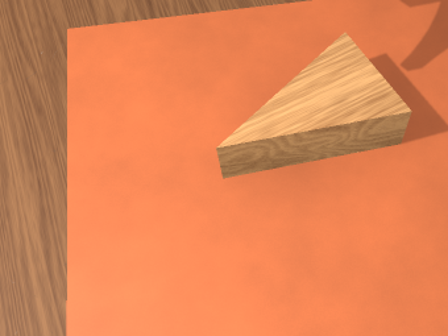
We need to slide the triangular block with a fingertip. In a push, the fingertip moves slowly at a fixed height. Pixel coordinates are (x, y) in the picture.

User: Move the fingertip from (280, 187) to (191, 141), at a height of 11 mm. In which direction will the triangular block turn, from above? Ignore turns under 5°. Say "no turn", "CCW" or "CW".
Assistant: CW

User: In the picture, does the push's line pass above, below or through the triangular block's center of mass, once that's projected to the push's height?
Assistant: Below it

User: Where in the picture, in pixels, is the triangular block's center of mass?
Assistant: (324, 112)
